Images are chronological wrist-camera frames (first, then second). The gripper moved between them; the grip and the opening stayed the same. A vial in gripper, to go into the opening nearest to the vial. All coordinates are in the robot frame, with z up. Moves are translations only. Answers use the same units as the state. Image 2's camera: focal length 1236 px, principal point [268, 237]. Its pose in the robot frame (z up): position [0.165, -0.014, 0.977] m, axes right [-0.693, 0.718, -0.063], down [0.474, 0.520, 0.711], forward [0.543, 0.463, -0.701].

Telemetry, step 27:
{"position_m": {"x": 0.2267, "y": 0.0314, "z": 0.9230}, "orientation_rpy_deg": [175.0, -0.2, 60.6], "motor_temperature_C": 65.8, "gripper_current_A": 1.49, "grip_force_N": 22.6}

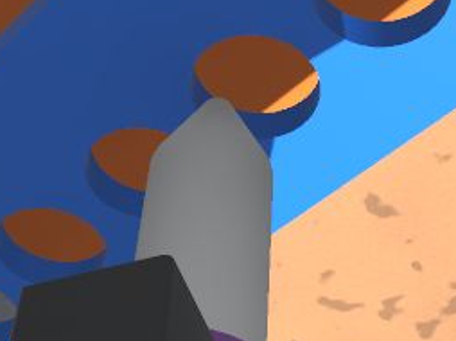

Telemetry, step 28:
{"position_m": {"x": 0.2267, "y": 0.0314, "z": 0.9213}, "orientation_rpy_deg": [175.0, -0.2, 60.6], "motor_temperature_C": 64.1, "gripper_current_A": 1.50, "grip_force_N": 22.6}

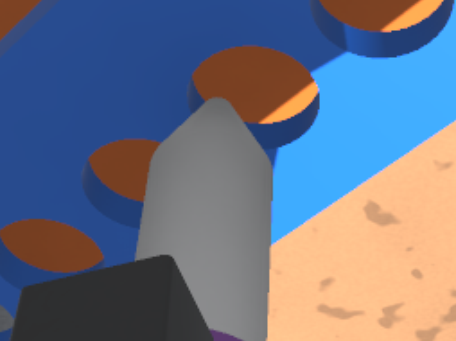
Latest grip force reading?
22.6 N
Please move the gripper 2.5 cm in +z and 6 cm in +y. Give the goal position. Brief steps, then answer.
Now at {"x": 0.2267, "y": 0.0314, "z": 0.9213}
Move by {"x": 0.0000, "y": 0.0600, "z": 0.0250}
x: 0.2267 + 0.0000 = 0.2267
y: 0.0314 + 0.0600 = 0.0914
z: 0.9213 + 0.0250 = 0.9463
So: {"x": 0.2267, "y": 0.0914, "z": 0.9463}
